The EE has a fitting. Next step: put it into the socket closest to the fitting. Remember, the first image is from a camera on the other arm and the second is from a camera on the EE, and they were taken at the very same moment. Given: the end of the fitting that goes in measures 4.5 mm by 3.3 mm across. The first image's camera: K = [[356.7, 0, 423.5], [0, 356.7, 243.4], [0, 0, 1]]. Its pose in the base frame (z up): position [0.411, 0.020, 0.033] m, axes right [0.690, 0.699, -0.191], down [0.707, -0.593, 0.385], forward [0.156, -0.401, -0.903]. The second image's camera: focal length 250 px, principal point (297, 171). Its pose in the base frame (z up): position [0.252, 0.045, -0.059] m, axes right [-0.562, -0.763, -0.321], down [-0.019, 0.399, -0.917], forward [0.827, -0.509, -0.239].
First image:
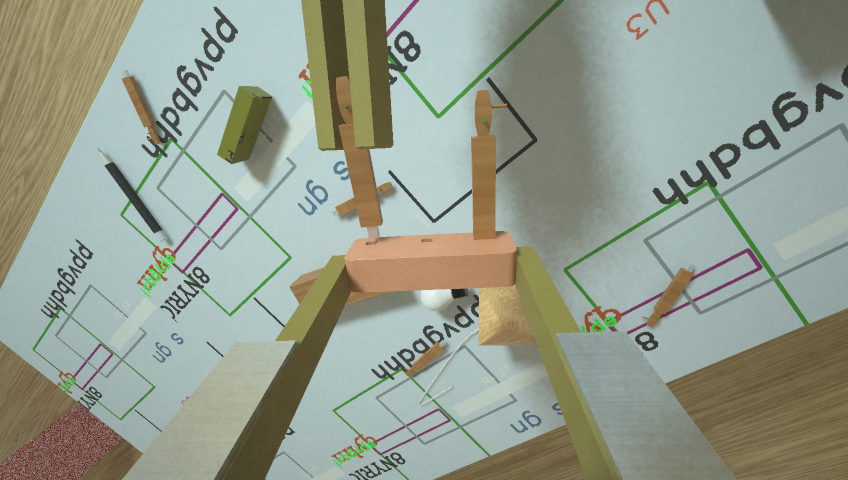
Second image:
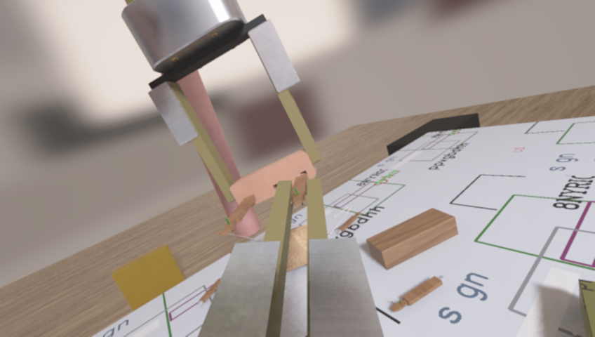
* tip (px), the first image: (374, 236)
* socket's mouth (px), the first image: (371, 243)
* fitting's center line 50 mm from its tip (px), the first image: (351, 124)
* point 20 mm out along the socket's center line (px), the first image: (365, 201)
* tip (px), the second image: (302, 176)
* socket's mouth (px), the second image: (303, 173)
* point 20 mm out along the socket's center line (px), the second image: (302, 180)
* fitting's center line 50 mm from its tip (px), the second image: (299, 193)
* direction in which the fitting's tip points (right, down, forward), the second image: [0.05, -0.20, 0.98]
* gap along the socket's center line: 2.7 mm
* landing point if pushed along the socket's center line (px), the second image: (302, 175)
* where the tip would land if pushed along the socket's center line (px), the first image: (375, 242)

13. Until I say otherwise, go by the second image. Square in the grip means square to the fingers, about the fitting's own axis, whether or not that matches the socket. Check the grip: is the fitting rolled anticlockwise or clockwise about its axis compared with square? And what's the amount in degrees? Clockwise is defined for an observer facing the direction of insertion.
Hard to tell from this view: somewhere between 2.0 deg clockwise and 34.0 deg anticlockwise. I'd look again from closer, or from another side.

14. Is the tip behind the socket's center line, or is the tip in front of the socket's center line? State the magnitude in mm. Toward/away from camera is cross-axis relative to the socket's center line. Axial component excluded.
behind, 1.6 mm

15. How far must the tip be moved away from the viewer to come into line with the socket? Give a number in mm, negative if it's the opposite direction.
-1.6

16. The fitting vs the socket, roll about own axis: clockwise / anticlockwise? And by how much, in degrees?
Can't tell exactly from this view: probably between 22.0 deg clockwise and 13.0 deg anticlockwise. A closer look or another angle would help.

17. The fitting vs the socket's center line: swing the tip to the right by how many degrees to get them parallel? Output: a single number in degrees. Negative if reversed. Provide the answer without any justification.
0.8

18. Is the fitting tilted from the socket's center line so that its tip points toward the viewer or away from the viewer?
away
